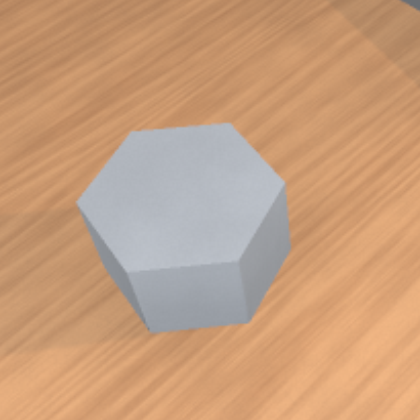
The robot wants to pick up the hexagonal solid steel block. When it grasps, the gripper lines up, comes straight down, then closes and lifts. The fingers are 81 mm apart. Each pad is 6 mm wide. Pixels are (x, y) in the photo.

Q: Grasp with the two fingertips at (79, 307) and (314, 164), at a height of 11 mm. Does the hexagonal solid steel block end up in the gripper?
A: Yes
